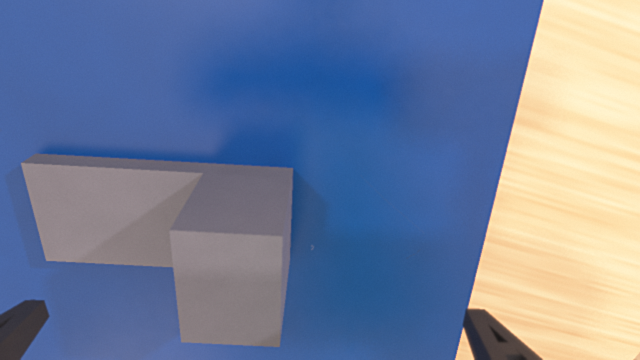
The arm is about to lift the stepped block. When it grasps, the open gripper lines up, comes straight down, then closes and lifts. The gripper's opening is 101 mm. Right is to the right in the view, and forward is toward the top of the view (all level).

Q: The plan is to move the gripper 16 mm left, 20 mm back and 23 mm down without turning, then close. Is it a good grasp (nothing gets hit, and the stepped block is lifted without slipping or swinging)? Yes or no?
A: No
